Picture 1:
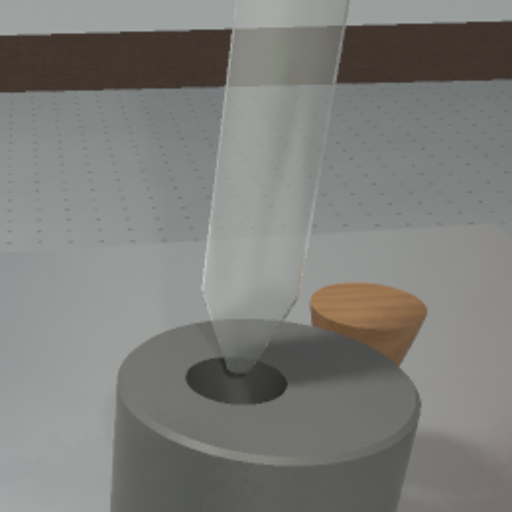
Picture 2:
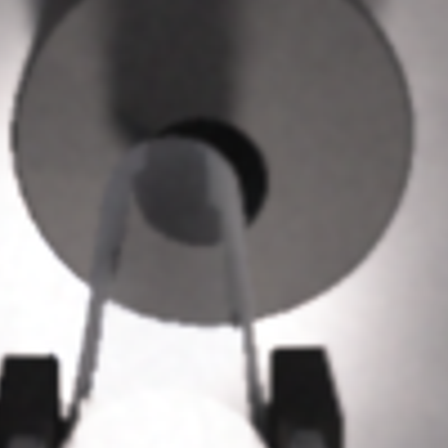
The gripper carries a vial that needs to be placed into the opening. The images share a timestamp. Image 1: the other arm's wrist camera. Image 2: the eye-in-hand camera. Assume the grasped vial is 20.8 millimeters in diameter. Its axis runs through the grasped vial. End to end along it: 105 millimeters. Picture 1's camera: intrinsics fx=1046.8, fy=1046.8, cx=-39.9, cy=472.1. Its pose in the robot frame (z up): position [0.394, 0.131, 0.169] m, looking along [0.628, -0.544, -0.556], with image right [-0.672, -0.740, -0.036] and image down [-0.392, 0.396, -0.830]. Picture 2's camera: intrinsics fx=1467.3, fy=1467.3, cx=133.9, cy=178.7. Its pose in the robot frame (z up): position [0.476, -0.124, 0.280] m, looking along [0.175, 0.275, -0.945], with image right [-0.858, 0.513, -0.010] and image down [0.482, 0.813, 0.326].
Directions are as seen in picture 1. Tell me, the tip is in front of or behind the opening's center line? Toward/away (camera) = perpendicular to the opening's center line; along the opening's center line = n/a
behind
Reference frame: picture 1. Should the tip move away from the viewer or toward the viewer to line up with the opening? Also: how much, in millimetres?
toward, 5.3 mm
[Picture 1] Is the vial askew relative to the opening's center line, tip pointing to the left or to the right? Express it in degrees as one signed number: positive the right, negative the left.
-1
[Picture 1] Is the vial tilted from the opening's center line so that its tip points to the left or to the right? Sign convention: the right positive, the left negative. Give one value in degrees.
-1
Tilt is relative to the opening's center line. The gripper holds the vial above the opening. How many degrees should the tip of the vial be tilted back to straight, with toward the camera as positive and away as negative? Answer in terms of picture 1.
-2°
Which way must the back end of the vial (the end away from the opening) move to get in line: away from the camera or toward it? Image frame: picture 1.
Toward it
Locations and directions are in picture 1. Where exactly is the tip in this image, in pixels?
(238, 368)
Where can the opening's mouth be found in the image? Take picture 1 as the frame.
(235, 380)
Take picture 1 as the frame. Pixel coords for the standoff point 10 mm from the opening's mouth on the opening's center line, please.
(240, 340)
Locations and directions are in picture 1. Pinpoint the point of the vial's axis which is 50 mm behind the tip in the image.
(270, 147)
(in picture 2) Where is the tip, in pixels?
(173, 167)
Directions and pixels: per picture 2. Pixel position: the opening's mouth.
(200, 182)
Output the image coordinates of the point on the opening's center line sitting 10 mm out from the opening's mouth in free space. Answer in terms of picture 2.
(202, 203)
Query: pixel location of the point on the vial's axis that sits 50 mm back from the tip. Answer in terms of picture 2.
(170, 279)
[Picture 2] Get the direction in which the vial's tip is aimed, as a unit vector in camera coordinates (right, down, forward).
[0.03, -0.30, 0.95]
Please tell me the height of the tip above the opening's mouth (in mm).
0.2 mm
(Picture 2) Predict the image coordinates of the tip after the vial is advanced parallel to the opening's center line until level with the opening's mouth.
(173, 167)
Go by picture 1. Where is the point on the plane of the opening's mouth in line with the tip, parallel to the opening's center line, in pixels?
(238, 369)
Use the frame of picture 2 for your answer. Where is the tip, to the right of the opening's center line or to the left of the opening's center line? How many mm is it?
left, 4.3 mm
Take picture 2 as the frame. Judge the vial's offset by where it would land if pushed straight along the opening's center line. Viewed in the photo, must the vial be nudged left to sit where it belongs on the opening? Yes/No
No
